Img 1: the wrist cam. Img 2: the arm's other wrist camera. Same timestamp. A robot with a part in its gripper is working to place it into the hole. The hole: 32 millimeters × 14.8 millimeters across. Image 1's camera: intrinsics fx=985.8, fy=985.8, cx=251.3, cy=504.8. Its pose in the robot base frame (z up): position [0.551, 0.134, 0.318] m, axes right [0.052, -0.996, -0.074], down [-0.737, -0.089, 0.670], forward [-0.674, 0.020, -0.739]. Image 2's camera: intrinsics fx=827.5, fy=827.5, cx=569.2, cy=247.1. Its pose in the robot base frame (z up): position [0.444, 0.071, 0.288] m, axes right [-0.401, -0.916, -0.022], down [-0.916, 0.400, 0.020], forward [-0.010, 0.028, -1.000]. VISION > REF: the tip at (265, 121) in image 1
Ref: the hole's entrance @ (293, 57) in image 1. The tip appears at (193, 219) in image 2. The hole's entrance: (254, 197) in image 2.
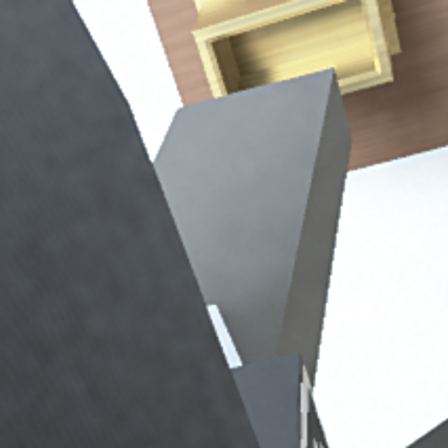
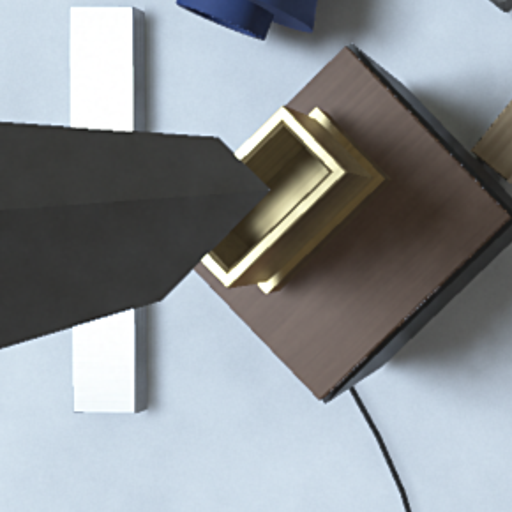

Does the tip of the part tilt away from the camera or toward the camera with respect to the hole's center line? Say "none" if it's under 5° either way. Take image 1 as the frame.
none
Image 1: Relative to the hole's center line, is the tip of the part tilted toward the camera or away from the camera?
Toward
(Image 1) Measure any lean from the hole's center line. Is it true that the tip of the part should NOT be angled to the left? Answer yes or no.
no
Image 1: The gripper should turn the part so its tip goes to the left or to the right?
So the tip goes to the left.
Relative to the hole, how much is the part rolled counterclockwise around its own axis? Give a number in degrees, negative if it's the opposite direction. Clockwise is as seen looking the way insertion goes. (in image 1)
0.0
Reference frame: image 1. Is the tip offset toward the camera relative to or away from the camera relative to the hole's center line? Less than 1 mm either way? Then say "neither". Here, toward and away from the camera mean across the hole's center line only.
Away
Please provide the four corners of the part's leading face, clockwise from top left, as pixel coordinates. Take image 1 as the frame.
(185, 109), (330, 72), (345, 132), (205, 166)
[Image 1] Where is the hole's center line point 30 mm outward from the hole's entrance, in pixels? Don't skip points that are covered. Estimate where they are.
(286, 110)
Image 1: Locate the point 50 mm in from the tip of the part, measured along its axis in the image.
(224, 258)
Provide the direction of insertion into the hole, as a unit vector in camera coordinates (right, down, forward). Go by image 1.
[0.07, -0.67, 0.74]
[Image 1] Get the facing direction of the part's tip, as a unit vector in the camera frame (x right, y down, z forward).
[0.14, -0.71, 0.69]
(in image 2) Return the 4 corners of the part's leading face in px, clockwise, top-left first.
(221, 145), (264, 189), (165, 291), (122, 248)
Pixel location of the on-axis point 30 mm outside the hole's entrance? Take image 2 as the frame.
(191, 190)
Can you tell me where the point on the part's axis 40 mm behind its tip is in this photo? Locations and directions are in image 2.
(57, 236)
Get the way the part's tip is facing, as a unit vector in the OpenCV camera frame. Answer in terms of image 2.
[0.05, -0.10, 0.99]
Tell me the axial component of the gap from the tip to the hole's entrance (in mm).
25.2 mm
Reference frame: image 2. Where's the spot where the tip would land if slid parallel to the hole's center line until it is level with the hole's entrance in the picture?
(246, 220)
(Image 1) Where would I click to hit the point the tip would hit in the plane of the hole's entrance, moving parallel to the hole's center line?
(272, 76)
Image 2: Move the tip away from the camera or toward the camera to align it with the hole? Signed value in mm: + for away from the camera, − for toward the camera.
-1.7
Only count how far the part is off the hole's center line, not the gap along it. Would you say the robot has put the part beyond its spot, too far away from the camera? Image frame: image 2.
Yes
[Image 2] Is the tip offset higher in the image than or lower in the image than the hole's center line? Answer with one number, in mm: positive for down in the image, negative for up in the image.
5.5
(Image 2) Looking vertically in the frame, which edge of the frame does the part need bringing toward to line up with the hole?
The top edge
